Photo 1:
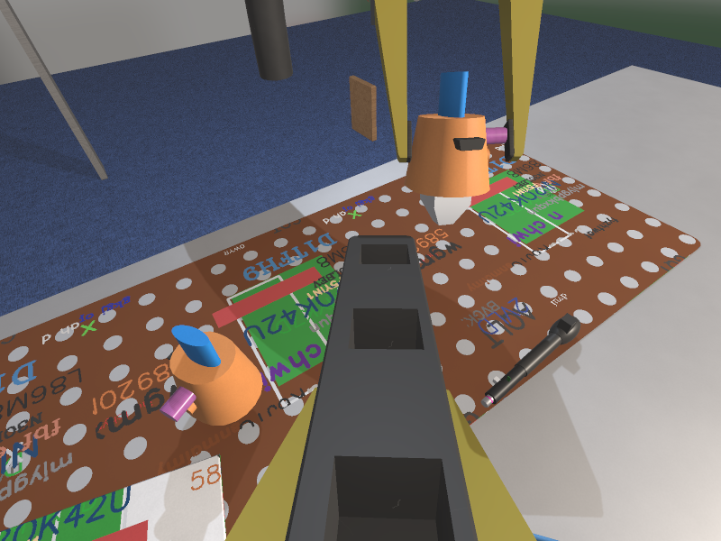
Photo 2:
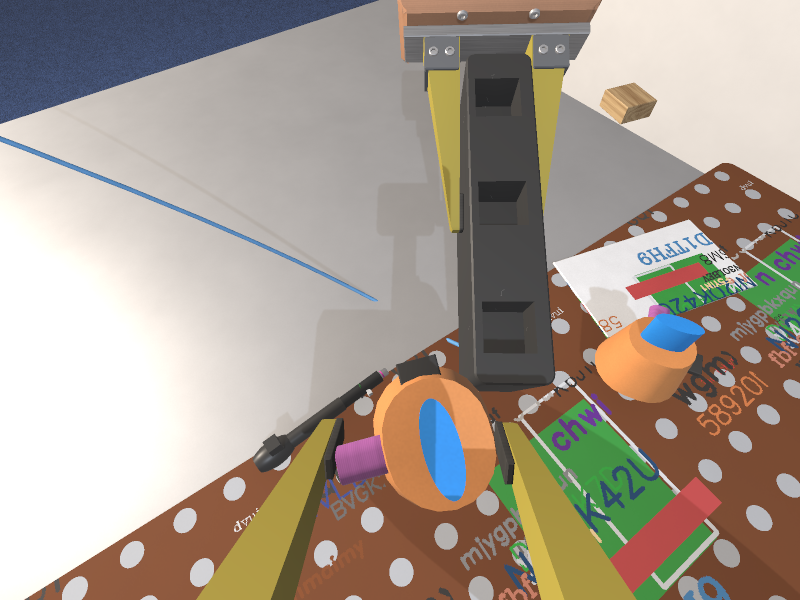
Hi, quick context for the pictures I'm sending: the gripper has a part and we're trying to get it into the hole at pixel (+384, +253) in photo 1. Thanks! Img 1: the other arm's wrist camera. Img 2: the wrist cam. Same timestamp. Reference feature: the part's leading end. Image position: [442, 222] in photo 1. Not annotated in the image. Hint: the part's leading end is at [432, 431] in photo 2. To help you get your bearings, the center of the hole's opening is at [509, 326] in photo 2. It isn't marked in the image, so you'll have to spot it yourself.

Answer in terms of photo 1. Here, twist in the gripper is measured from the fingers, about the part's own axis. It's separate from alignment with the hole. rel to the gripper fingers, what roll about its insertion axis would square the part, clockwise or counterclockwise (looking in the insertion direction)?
clockwise
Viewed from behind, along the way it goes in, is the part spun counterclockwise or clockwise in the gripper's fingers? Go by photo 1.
counterclockwise
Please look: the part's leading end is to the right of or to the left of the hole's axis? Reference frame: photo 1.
Right
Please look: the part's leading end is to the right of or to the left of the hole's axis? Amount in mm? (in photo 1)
Right, 26 mm
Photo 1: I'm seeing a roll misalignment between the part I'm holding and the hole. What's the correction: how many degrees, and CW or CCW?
15.7° CW
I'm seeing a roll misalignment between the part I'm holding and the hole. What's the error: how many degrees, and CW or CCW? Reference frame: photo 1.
15.7° CCW
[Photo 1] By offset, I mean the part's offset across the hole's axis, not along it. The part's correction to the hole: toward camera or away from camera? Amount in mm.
Toward camera, 42 mm.
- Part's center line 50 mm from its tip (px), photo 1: [450, 117]
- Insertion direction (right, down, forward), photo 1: [0.02, 0.90, 0.43]
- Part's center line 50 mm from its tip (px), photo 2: [438, 441]
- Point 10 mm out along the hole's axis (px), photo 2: [514, 321]
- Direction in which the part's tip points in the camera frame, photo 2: [0.04, 0.26, 0.96]
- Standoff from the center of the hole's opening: 0 mm
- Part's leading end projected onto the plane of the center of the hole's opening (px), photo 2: [432, 431]
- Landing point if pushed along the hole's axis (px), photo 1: [442, 222]
